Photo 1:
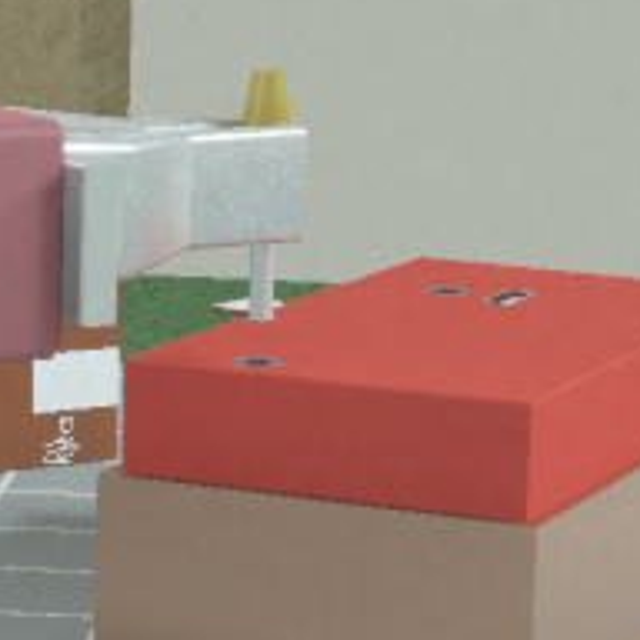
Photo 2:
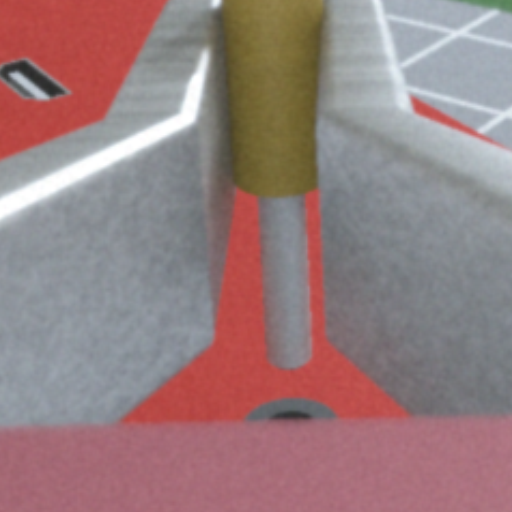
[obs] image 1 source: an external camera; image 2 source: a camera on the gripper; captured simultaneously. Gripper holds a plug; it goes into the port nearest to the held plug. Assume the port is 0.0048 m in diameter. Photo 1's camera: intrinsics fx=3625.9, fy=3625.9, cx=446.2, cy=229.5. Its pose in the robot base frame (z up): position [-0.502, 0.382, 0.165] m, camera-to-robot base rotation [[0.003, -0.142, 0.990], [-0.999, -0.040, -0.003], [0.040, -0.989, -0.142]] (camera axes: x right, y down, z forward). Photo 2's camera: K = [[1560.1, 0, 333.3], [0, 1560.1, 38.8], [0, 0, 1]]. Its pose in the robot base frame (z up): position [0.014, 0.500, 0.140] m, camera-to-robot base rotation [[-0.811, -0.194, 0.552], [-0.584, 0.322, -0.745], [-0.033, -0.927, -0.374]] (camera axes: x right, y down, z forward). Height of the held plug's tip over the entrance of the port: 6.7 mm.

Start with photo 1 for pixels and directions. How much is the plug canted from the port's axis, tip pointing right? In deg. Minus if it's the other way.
0
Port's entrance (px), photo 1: (257, 362)
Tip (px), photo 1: (260, 322)
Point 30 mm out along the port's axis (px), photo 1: (263, 181)
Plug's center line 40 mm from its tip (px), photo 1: (268, 80)
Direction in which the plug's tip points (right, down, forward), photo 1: [-0.04, 0.99, 0.14]
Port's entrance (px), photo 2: (290, 427)
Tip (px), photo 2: (289, 361)
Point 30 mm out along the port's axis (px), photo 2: (274, 118)
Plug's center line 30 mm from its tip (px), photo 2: (273, 40)
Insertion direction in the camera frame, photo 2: [0.03, 0.93, 0.37]
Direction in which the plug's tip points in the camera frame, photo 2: [0.03, 0.93, 0.37]
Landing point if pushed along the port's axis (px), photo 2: (292, 425)
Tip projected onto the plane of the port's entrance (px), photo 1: (259, 362)
